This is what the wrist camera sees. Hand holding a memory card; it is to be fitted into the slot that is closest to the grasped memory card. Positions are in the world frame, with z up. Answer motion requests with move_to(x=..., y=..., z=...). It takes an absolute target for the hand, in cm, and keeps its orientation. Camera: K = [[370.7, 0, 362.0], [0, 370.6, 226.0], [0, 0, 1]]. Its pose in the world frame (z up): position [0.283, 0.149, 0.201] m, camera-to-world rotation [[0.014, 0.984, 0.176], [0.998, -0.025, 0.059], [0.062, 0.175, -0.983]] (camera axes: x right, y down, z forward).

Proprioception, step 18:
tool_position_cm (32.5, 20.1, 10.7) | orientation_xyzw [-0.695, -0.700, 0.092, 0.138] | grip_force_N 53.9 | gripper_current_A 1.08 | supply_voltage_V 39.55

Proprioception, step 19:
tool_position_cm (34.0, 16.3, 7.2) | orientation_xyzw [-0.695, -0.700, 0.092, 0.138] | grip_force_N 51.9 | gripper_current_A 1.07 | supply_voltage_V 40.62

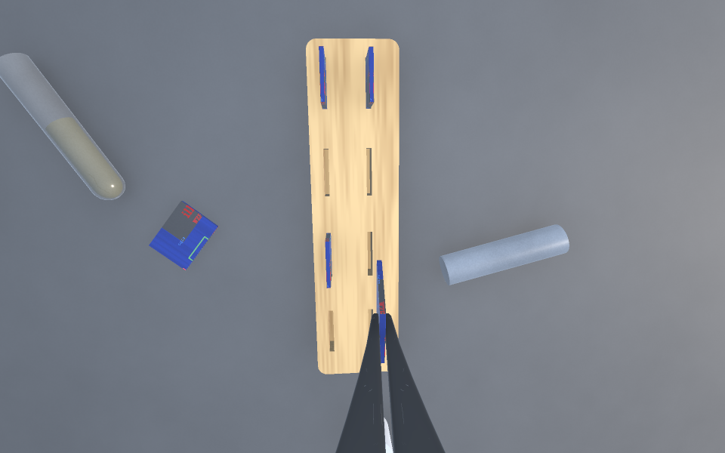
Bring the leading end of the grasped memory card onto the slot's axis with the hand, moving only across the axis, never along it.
move_to(x=33.9, y=16.3, z=7.2)
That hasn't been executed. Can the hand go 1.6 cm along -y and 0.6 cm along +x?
move_to(x=34.6, y=14.7, z=7.2)
